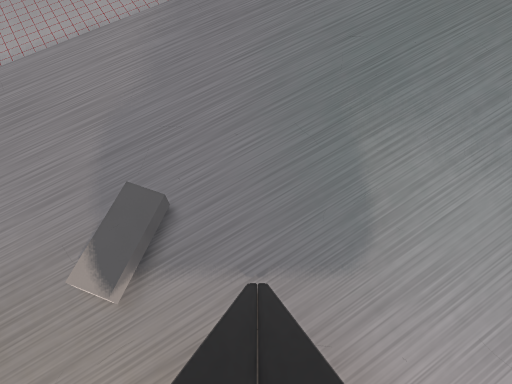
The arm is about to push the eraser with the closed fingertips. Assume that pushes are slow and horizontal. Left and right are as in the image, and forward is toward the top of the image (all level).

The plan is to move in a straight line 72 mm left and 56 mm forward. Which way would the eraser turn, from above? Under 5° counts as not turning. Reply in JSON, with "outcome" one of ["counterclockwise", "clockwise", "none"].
{"outcome": "counterclockwise"}
